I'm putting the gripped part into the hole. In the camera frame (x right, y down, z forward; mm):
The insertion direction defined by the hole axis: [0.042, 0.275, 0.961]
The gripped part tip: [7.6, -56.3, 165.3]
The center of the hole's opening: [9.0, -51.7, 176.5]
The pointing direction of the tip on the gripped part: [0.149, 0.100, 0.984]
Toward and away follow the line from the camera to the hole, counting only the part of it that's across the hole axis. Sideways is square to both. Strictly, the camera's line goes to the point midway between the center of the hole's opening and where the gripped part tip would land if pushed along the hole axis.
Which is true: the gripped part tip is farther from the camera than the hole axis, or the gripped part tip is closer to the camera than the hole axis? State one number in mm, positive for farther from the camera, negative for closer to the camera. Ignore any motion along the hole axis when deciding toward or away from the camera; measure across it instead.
+1.3

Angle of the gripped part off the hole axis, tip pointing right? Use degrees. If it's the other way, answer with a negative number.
+6

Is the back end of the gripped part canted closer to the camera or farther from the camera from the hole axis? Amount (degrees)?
10° closer

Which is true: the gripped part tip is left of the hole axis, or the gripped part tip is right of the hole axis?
Left
